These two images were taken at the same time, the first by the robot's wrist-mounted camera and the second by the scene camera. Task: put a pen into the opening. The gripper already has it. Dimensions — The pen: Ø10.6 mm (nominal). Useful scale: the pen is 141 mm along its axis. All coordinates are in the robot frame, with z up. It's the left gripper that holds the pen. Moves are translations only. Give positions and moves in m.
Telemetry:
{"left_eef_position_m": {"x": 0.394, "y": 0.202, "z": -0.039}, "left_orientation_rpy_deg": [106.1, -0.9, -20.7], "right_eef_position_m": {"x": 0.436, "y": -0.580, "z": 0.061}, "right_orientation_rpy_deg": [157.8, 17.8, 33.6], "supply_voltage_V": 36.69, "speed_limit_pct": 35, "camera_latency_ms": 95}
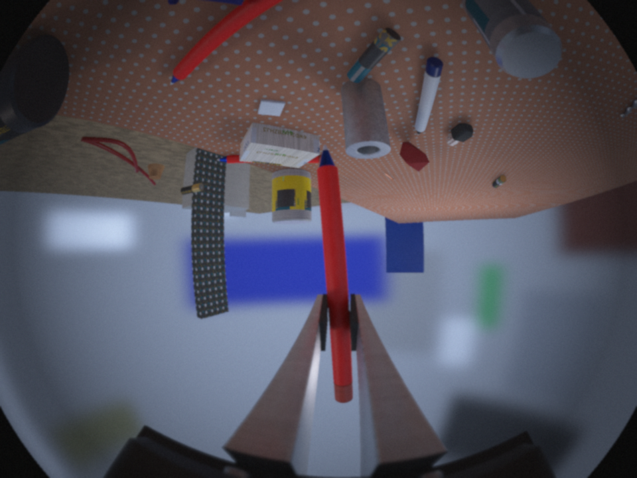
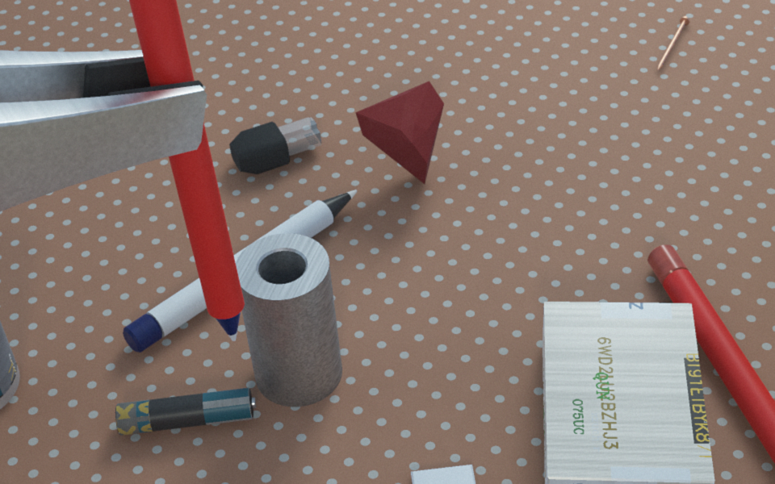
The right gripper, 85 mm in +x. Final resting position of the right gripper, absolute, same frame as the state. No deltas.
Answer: {"x": 0.521, "y": -0.580, "z": 0.061}
